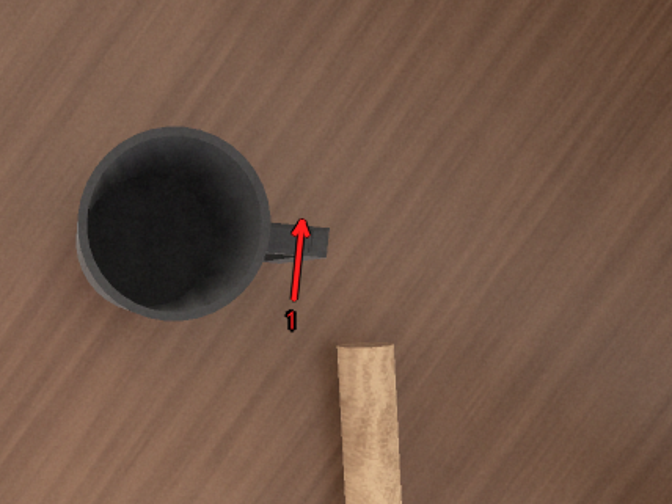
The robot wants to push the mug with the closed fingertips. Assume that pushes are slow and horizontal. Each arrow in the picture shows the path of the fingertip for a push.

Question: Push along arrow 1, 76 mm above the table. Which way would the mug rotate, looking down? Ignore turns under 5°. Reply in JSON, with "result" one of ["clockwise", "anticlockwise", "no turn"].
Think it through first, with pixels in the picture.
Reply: The push goes from [294, 298] to [302, 221].
In the picture, it goes mostly up.
The center of mass is at [170, 236]. Projected to the push's height, it's at [182, 230].
The push's line passes right of the center of mass.
Pushing up, right of the center of mass, turns it counterclockwise.
Answer: {"result": "anticlockwise"}
